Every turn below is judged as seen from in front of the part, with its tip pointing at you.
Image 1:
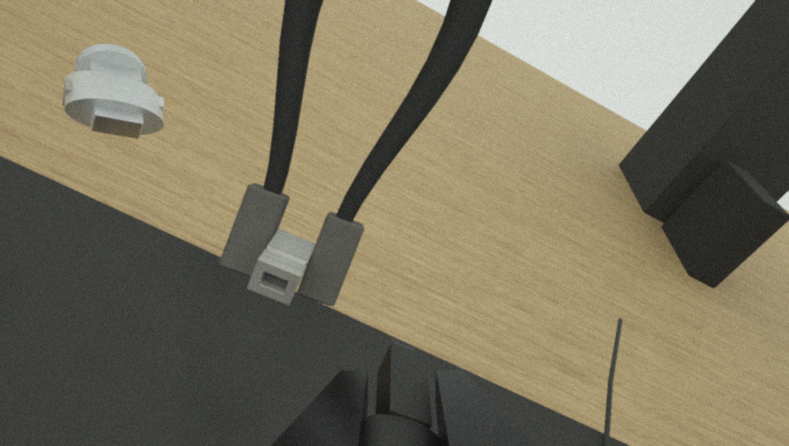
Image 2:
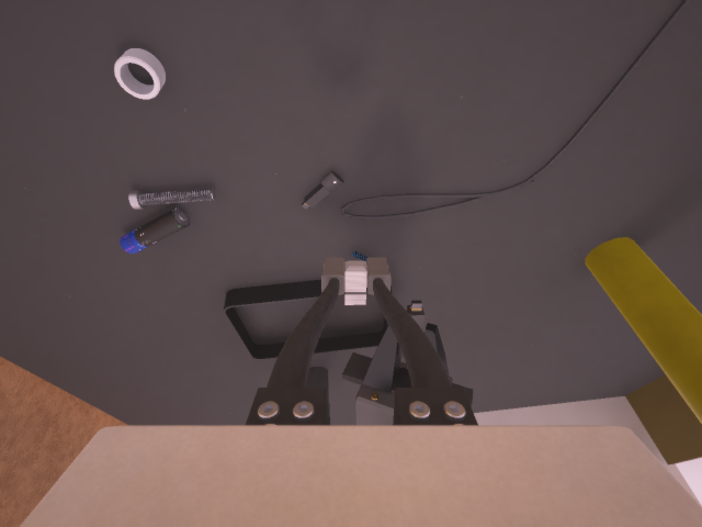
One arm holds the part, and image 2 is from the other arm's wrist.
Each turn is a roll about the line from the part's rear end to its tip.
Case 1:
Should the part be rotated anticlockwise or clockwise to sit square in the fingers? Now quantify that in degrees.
23 degrees clockwise
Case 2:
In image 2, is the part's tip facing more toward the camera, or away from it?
toward
